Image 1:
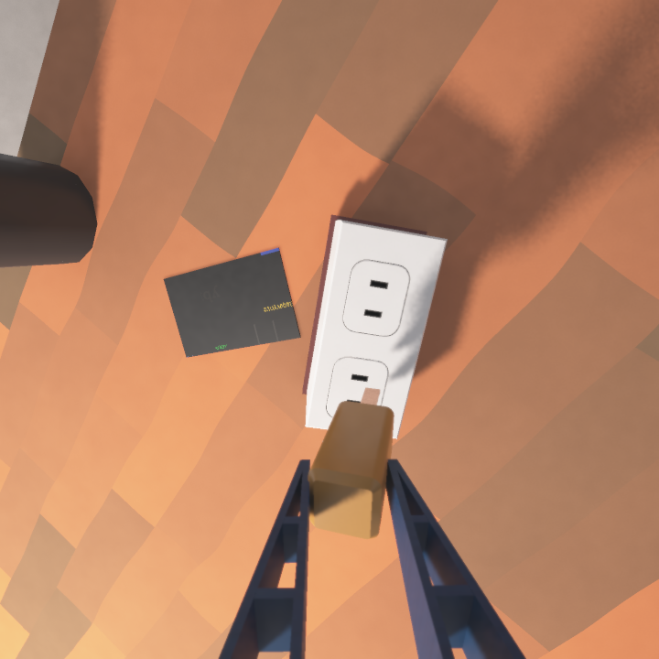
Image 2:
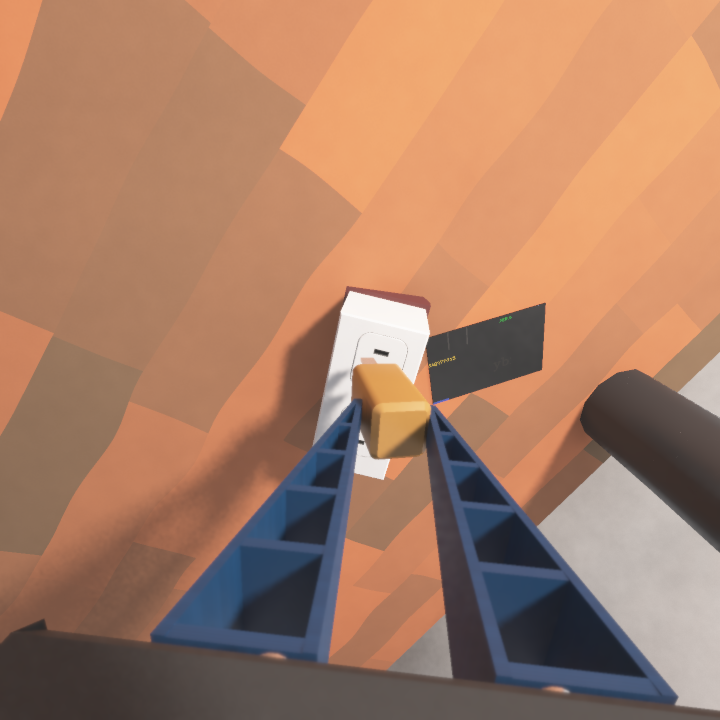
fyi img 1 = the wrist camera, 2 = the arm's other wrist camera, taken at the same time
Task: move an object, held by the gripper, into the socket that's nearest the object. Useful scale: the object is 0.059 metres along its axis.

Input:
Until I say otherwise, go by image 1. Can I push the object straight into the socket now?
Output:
Not yet. Tilt the object's rear end 17 degrees to the right, pivoting on its tip. Turn it 9 degrees clockwise, as seen from its rear end. Move the object 5.1 mm to the left and 2.1 mm toward the viewer. Then push it straight in.
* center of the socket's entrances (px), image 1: [357, 390]
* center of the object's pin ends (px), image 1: [372, 402]
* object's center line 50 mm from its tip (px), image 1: [348, 487]
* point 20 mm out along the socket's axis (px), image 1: [362, 412]
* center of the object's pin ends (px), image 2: [365, 370]
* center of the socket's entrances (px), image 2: [378, 364]
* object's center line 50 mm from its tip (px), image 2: [394, 421]
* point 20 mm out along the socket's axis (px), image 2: [376, 382]
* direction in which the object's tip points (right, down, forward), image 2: [-0.20, -0.35, 0.92]
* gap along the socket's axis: 10.4 mm
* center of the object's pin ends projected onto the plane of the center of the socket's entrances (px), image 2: [367, 361]
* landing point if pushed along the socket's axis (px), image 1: [369, 391]

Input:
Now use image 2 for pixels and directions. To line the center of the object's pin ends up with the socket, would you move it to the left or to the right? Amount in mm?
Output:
right, 5.5 mm

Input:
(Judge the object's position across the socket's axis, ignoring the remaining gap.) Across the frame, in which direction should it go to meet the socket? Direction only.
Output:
right
